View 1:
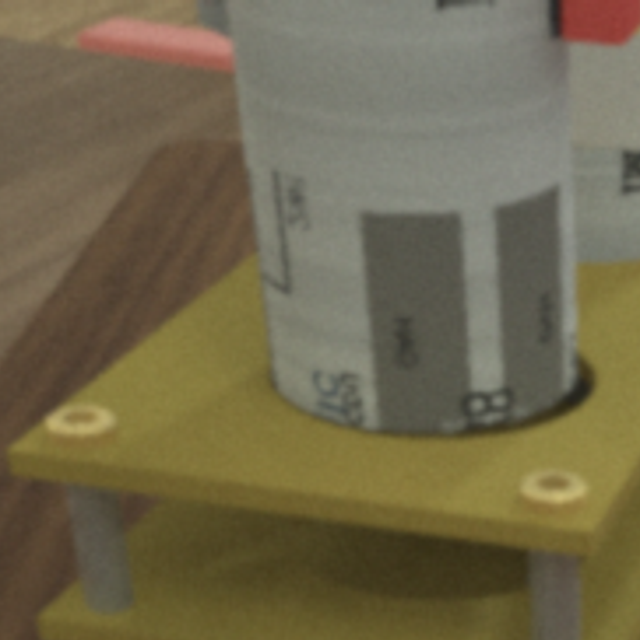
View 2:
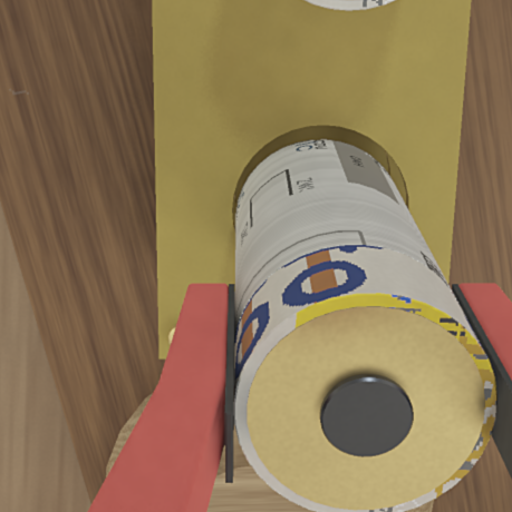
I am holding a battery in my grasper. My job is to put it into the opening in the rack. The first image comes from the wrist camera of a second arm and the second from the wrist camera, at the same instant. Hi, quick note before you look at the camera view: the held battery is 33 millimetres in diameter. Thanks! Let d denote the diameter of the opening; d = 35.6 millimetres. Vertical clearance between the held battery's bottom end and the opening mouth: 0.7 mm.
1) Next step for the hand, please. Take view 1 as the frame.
It's lined up and straight, so push it straight in.

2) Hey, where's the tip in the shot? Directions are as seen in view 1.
(426, 371)

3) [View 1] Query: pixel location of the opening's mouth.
(434, 374)

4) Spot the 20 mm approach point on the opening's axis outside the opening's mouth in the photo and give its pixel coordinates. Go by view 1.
(425, 190)

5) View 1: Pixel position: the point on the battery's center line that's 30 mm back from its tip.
(405, 88)

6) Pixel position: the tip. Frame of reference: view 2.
(318, 217)

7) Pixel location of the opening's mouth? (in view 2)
(320, 210)

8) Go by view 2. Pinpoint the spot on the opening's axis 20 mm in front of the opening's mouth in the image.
(333, 250)

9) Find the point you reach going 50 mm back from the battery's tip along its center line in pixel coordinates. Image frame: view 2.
(353, 361)

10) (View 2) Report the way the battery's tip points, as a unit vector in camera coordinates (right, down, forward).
[0.00, -0.28, 0.96]

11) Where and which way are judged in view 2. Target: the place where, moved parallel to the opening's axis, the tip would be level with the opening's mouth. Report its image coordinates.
(317, 215)

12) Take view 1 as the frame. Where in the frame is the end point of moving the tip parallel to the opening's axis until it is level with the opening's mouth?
(426, 377)

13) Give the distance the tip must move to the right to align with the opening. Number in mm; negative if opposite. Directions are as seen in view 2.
0.8

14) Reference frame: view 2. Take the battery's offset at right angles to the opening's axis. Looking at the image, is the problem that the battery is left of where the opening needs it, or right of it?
It's left of it.

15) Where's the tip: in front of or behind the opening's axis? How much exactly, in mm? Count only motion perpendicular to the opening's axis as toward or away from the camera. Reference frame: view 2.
behind, 1.0 mm

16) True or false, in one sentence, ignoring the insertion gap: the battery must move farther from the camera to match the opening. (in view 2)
False, it must not move farther from the camera.
